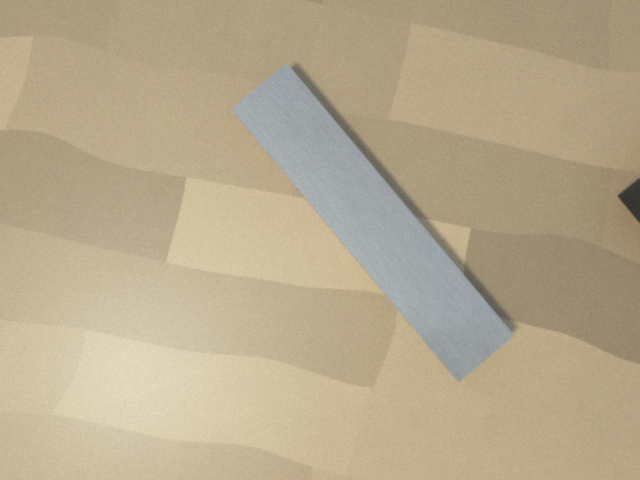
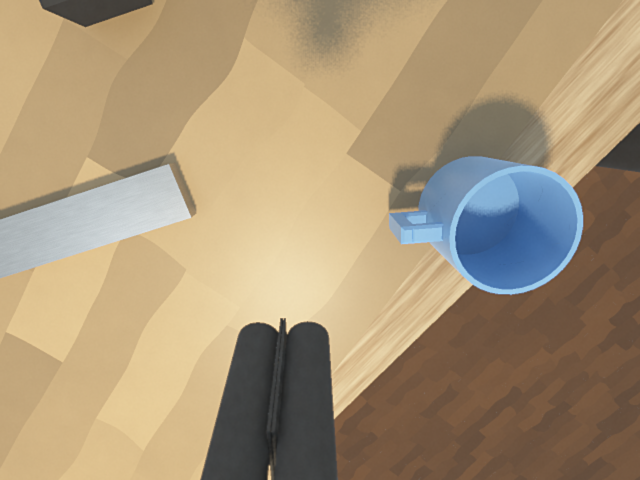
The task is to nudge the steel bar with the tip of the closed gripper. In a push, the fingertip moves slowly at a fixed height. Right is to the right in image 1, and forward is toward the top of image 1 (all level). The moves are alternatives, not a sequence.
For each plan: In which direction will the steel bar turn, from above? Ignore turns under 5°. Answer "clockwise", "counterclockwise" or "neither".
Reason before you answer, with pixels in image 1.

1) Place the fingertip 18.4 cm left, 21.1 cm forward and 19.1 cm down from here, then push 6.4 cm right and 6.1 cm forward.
Center of mass: (371, 222)
Path: (209, 158) to (315, 56)
Looking along the push, its line passes 9.6 cm left of the center of mass.
Pushing on the left turns it clockwise.
Answer: clockwise

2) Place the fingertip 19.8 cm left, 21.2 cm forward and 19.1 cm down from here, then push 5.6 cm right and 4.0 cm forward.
Center of mass: (371, 222)
Path: (186, 155) to (279, 89)
Looking along the push, its line passes 9.7 cm left of the center of mass.
Pushing on the left turns it clockwise.
Answer: clockwise

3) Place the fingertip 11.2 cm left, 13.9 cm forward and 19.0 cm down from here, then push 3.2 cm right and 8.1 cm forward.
Center of mass: (371, 222)
Path: (328, 277) to (381, 142)
Looking along the push, its line passes 1.2 cm left of the center of mass.
Pushing on the left turns it clockwise.
Answer: clockwise
